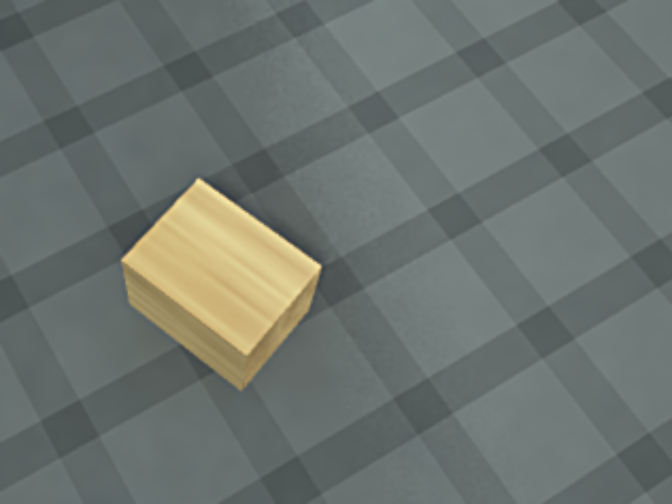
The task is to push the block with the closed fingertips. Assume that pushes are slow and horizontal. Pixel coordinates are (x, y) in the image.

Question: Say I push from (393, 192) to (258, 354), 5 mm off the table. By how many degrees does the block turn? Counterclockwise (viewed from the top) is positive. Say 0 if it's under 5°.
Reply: -60
